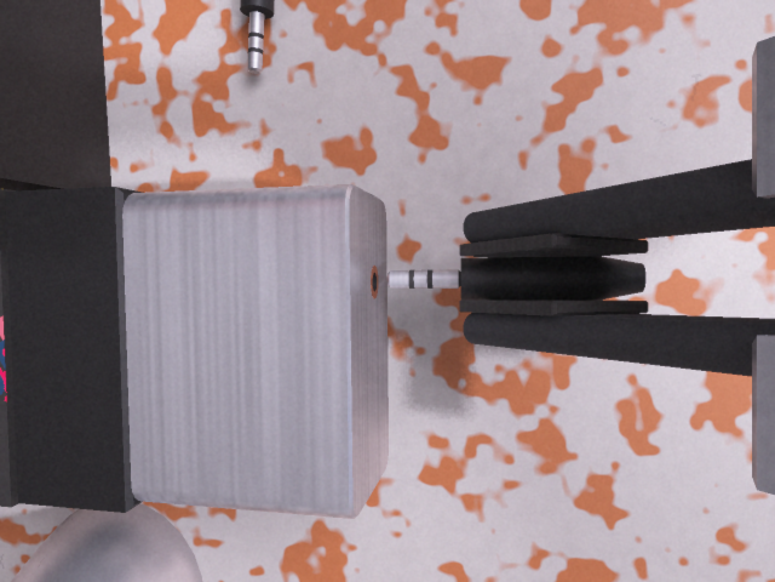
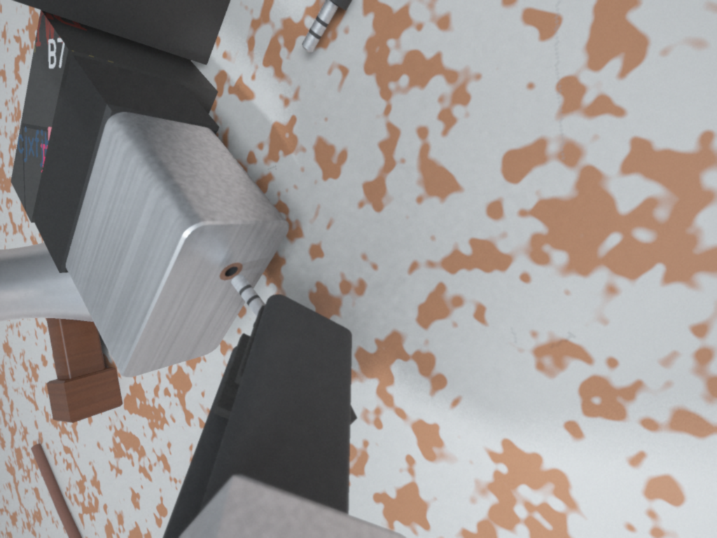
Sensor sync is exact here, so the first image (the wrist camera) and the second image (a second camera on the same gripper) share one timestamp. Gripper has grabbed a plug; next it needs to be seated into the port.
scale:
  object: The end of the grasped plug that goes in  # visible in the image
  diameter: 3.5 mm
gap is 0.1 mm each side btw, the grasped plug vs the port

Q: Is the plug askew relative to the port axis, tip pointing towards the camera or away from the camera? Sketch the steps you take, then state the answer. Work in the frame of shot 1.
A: If it were straight, the plug would be seen about 78° from end-on
It's seen about 81° from end-on
Its rear end leans 81 - 78 = 3° away from the camera, so its tip points towards the camera
So: Towards
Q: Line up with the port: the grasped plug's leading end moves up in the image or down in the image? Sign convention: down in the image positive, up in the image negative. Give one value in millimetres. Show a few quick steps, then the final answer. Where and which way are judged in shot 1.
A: Tip at (388, 279), port at (374, 282)
Gap along the axis ≈ 2.8 mm
Pushed straight in, it lands at (374, 279)
Its miss has a component of 2.6 px up in the image
Scale that way ≈ 5.16 px/mm
Offset = 2.6 / 5.16 = 0.5 mm
So: 0.5
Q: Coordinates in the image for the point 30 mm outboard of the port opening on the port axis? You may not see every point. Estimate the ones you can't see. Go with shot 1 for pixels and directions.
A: (533, 281)
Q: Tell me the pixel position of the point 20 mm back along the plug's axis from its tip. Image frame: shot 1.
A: (493, 278)
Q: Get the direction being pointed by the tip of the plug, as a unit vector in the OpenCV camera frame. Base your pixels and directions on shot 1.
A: [-0.99, 0.00, 0.17]
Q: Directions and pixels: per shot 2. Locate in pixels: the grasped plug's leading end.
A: (236, 277)
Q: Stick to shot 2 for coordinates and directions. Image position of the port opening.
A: (231, 271)
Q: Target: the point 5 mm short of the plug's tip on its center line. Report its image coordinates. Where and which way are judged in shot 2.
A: (246, 291)
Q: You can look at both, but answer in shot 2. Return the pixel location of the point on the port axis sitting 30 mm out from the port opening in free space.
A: (295, 361)
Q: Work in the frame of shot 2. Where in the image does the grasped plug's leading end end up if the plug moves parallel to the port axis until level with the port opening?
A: (230, 270)
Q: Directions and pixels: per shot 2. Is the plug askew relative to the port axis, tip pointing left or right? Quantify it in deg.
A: Left, 2°
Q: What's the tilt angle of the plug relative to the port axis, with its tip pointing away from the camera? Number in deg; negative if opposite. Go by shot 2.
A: -2
